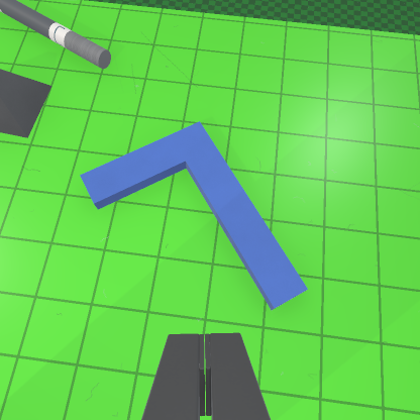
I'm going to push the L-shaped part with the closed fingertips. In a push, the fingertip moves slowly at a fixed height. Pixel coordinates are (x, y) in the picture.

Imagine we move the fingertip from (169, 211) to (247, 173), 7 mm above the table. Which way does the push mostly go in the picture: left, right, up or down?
right

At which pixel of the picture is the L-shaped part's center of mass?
(199, 196)

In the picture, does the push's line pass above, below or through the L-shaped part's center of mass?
Through it

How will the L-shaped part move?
It slides along with almost no turn.
